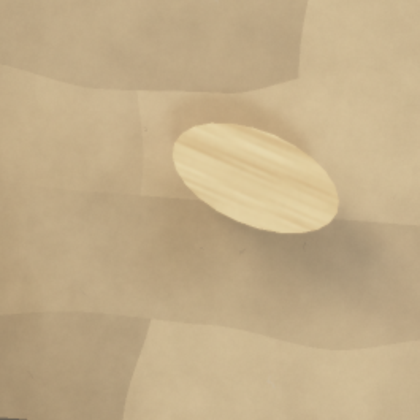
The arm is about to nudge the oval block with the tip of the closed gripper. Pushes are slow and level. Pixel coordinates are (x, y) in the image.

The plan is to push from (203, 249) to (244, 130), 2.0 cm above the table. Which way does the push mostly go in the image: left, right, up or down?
up

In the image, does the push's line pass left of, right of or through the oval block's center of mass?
Left of it

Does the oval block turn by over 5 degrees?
Yes
